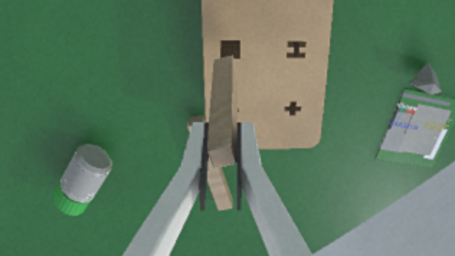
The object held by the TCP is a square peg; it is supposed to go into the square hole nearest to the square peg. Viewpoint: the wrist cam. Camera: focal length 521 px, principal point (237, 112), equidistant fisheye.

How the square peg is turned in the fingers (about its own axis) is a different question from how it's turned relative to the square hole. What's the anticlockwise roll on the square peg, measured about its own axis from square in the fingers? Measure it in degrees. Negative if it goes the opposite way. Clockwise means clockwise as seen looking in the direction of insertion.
14
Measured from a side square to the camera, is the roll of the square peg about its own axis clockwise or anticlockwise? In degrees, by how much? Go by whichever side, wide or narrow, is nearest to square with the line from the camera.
17 degrees anticlockwise
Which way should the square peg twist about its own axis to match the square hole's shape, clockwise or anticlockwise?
clockwise
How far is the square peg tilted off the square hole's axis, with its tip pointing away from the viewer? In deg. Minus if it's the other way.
-1
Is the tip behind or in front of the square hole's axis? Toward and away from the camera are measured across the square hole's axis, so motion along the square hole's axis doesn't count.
behind
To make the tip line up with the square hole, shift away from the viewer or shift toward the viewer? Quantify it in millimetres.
3.6 mm toward
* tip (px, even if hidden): (225, 65)
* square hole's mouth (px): (229, 49)
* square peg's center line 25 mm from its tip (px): (224, 95)
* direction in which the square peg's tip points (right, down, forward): [0.00, -0.56, 0.83]
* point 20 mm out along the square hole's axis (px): (229, 70)
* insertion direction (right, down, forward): [0.00, -0.54, 0.84]
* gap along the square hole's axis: 8.7 mm
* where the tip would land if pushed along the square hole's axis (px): (226, 56)
